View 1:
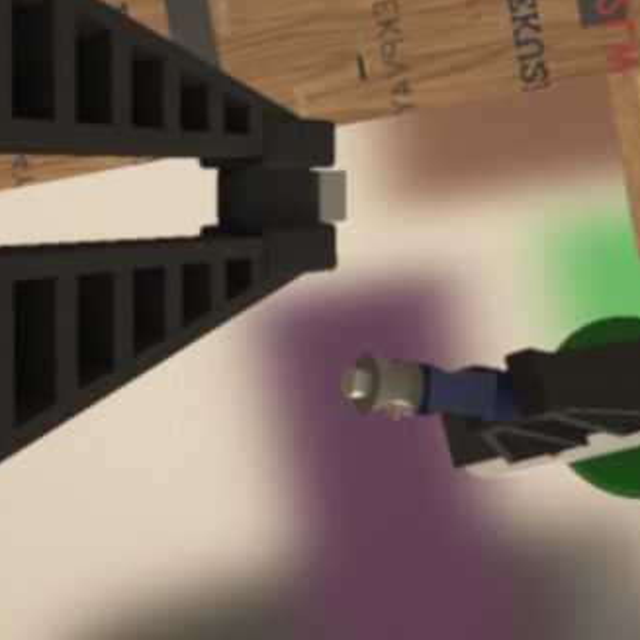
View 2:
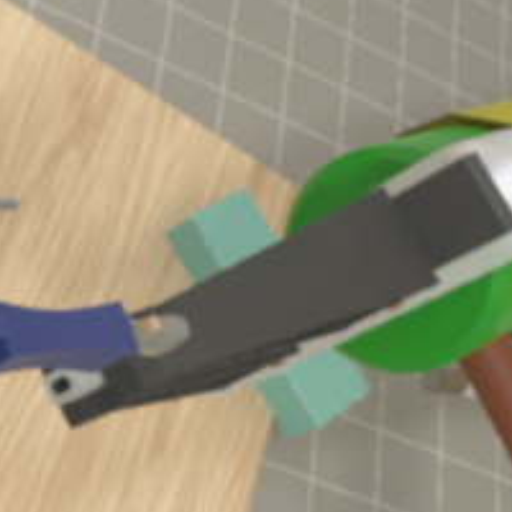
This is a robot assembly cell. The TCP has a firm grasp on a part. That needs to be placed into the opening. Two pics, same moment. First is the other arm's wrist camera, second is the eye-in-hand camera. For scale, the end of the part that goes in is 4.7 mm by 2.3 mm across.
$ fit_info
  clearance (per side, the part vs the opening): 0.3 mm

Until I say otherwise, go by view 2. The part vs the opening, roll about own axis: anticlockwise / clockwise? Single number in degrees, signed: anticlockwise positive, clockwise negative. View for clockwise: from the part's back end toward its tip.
-2

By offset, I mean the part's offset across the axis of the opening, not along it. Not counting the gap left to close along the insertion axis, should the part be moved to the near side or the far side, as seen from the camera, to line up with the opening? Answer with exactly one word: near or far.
far

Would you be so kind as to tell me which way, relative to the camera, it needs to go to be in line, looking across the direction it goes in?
Away from the camera

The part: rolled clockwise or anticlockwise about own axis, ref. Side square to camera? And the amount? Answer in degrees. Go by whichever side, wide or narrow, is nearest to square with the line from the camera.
Hard to tell from this view: probably between 5° clockwise and 29° anticlockwise. A closer look or another angle would help.

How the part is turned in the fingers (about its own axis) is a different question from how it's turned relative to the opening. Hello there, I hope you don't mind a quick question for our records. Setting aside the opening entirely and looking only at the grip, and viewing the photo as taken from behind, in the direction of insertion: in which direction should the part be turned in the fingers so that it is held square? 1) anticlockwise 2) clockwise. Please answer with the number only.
2

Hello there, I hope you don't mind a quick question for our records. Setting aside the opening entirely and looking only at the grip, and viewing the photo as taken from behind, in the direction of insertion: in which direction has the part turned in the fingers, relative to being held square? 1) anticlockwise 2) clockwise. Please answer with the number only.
1

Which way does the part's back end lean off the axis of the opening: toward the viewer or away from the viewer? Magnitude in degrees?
toward, 12°

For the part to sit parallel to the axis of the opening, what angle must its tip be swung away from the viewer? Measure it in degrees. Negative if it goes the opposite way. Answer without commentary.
-12

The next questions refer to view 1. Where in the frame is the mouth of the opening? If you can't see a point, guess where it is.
(332, 196)

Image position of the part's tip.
(348, 381)

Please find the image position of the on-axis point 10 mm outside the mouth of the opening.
(370, 196)

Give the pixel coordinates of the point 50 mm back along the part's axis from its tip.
(472, 393)

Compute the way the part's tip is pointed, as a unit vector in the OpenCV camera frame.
[-0.57, -0.24, -0.78]

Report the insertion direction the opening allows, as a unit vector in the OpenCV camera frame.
[-0.69, -0.02, -0.72]

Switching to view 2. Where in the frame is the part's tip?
(177, 335)

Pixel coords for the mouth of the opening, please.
(61, 385)

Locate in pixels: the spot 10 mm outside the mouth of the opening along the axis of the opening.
(23, 400)

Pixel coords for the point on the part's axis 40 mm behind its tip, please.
(33, 339)

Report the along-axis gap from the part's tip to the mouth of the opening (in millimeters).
0.7 mm

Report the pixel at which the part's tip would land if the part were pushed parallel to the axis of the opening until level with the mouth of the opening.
(179, 334)

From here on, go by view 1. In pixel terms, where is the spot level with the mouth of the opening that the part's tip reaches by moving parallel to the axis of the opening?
(346, 382)

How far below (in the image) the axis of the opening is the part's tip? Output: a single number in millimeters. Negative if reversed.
30.1

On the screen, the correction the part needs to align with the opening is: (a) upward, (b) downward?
(a) upward
